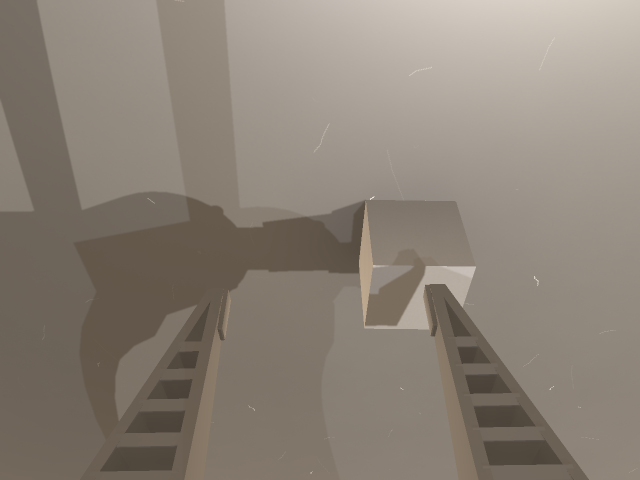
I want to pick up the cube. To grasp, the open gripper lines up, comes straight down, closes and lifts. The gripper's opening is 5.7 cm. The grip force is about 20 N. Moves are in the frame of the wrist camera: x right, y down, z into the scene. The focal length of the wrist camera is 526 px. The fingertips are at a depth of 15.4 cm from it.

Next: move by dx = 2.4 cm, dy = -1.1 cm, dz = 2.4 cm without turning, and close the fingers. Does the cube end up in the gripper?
Yes

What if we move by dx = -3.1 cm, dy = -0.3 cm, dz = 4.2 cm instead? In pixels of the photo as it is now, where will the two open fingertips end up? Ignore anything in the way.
(165, 274) and (318, 271)

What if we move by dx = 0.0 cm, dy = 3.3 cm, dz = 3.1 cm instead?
(244, 379) and (406, 377)

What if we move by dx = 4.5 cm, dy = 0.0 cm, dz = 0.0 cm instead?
(383, 294) and (577, 290)

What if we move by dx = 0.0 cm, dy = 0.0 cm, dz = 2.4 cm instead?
(242, 286) and (409, 283)

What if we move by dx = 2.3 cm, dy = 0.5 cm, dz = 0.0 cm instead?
(307, 309) and (502, 306)

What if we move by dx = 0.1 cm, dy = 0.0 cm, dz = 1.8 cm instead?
(241, 288) and (415, 285)

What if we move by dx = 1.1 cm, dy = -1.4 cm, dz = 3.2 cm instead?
(276, 245) and (437, 242)

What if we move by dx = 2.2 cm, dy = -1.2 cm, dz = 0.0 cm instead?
(304, 252) and (499, 248)
